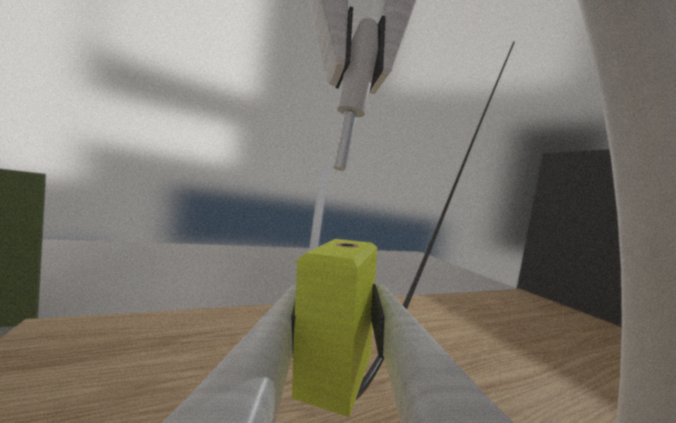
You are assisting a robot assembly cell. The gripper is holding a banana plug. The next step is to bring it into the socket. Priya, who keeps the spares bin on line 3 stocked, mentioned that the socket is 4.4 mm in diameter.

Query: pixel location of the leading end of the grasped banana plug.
(339, 169)

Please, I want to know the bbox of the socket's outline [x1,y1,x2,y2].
[340, 243, 354, 246]

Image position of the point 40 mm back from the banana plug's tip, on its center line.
(365, 40)

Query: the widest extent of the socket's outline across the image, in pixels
14 px

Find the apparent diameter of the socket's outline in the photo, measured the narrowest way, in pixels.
3 px

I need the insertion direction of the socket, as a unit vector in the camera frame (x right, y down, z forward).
[-0.05, 1.00, 0.07]

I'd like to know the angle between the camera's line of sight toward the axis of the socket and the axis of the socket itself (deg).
79 degrees

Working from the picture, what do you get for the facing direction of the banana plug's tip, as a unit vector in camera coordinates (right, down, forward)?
[-0.20, 0.98, 0.02]

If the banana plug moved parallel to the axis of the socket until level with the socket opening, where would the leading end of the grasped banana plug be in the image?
(335, 245)

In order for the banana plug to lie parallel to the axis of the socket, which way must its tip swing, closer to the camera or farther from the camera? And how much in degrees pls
Farther, 3 degrees

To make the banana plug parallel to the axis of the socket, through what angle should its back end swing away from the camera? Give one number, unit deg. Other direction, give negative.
-3
